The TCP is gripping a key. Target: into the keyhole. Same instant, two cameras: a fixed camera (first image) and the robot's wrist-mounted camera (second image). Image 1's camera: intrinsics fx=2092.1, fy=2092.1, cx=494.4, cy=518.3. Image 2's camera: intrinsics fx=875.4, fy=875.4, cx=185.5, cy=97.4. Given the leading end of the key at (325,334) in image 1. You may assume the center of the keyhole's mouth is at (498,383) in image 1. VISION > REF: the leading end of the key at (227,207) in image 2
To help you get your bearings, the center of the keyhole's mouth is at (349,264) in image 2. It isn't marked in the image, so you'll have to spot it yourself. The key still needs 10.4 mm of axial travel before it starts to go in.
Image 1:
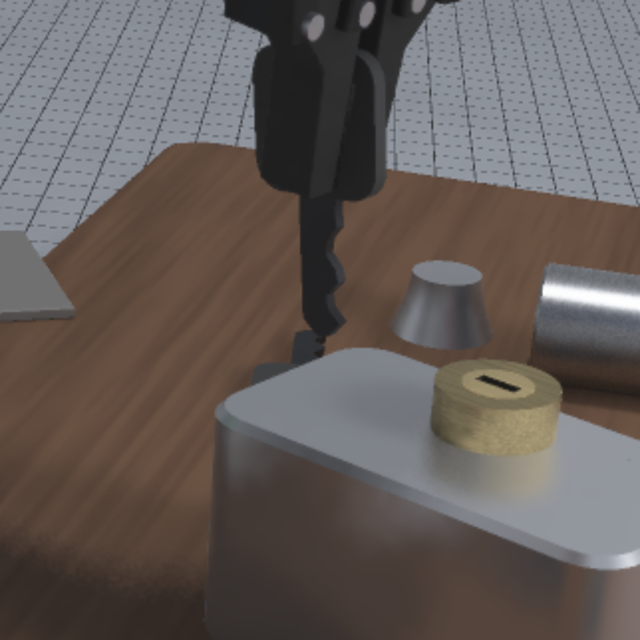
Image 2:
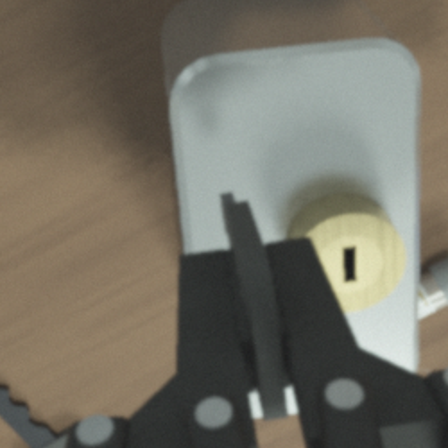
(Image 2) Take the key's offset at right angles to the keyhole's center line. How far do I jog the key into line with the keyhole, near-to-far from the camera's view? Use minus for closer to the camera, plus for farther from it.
+29.3 mm
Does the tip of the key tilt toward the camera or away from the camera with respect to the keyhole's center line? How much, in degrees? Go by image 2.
7° away
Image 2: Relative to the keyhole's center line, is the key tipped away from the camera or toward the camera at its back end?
toward
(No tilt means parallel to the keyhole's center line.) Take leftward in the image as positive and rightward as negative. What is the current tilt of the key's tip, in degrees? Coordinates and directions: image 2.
2°
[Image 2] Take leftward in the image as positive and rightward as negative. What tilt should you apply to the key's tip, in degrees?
-2°
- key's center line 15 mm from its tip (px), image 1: (323,258)
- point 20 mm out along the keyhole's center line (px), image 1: (509,289)
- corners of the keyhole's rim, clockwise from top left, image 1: (474,379), (483,374), (522,388), (513,393)
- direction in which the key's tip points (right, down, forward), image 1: [0.00, 0.93, 0.37]
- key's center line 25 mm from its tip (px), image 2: (242,260)
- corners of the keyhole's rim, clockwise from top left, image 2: (342,247), (356,245), (357,281), (343,283)
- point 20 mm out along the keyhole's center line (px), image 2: (373,318)
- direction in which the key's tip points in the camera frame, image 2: [-0.06, -0.25, 0.97]
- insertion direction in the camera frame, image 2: [-0.07, -0.37, 0.93]
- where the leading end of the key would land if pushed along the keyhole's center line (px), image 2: (221,183)
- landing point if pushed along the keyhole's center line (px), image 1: (321,384)
